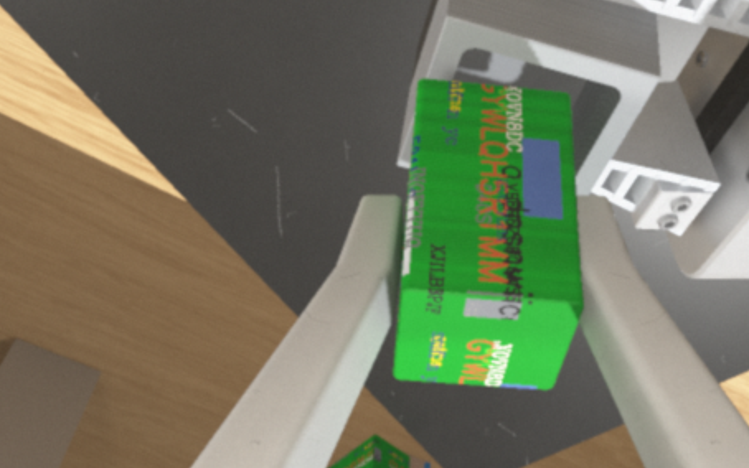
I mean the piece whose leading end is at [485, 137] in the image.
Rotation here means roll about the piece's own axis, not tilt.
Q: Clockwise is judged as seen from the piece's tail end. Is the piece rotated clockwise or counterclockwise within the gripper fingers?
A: clockwise
